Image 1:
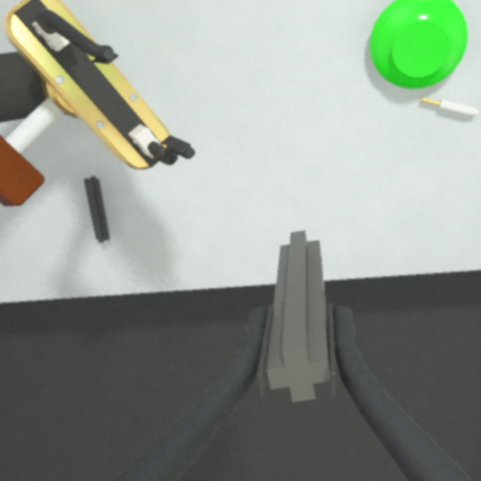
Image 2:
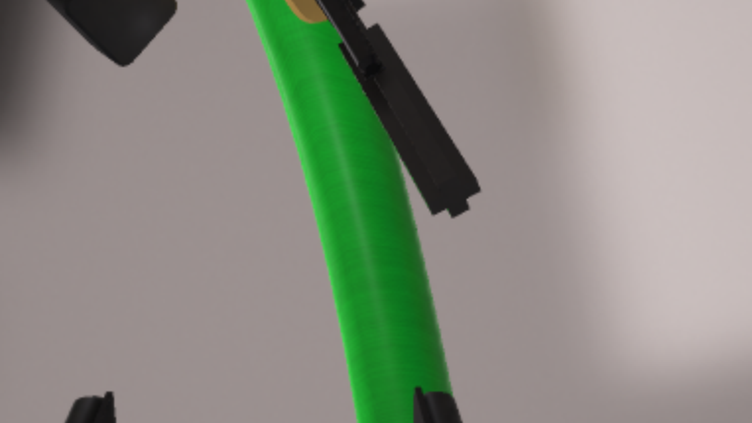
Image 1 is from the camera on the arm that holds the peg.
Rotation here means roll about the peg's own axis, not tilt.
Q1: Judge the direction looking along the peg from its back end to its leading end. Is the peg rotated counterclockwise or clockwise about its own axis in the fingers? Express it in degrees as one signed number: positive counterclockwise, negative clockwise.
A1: 8
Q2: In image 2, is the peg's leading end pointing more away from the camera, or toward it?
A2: Toward
